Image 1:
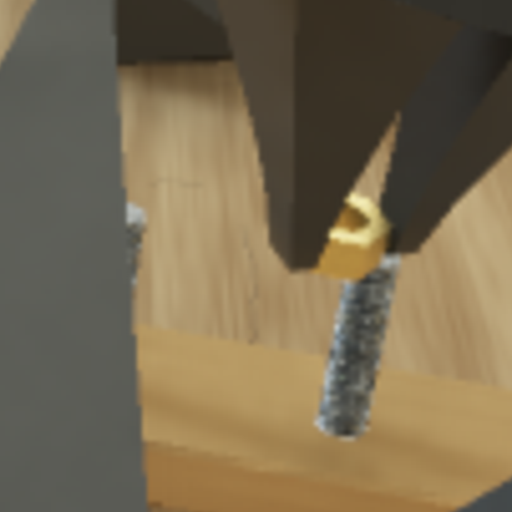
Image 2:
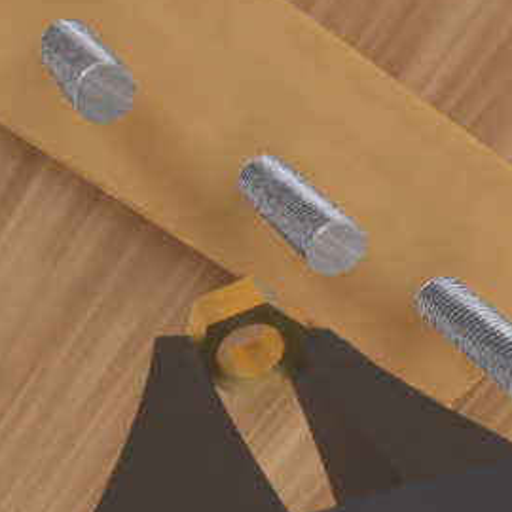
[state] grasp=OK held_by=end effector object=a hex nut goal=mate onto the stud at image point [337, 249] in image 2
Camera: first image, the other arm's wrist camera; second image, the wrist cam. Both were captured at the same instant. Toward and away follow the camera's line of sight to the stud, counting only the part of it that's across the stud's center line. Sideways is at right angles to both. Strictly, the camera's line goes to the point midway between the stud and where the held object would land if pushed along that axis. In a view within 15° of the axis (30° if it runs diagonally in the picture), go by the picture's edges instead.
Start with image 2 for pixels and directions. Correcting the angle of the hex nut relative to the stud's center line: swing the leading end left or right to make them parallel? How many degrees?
4° left
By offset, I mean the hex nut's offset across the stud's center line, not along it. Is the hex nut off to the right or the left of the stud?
It's off to the left.
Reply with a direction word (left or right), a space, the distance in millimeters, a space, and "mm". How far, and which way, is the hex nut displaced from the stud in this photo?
left 11.7 mm
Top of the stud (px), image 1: (375, 254)
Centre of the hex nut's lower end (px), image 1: (330, 254)
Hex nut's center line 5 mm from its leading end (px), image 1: (341, 216)
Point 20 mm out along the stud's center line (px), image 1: (406, 96)
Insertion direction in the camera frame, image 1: [-0.09, 0.91, 0.40]
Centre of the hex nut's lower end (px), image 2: (235, 323)
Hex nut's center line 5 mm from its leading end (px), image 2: (250, 350)
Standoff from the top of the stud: 4.5 mm
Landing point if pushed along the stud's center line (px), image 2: (222, 304)
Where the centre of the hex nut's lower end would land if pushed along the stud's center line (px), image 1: (323, 289)
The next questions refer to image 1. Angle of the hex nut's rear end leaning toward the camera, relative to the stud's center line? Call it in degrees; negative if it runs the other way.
+5
